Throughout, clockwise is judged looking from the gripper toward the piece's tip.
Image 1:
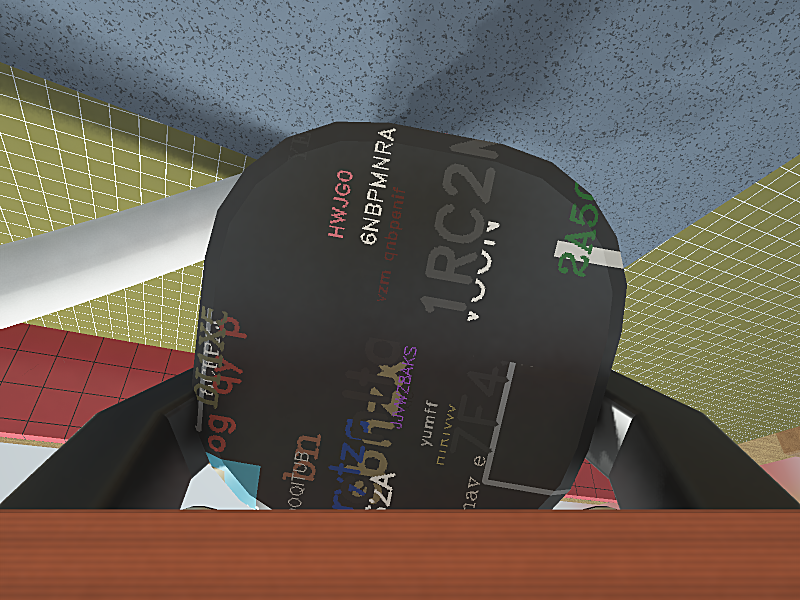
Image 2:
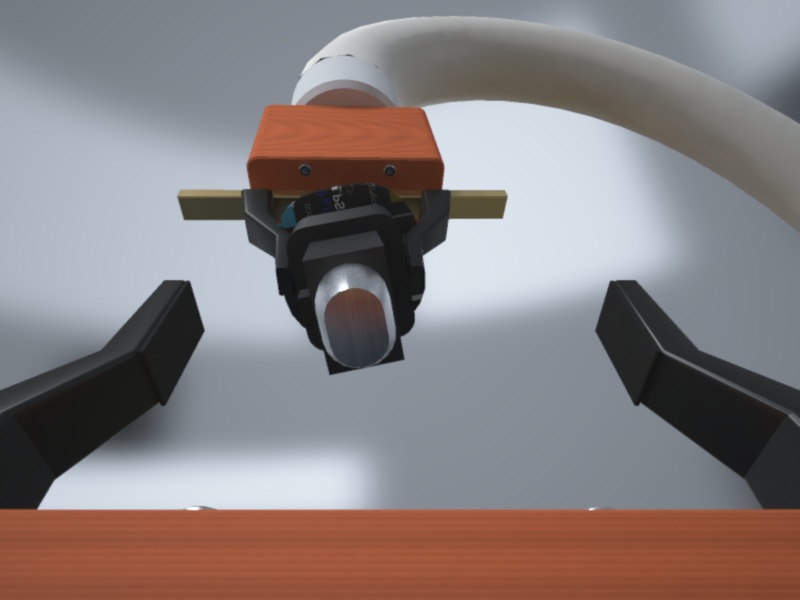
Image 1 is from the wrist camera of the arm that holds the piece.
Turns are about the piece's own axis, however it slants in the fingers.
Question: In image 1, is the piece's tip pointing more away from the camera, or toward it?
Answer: Away
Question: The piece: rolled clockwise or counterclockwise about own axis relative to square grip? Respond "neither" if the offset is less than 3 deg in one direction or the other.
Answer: Clockwise
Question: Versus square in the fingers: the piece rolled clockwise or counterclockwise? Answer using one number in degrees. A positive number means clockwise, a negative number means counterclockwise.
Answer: 10
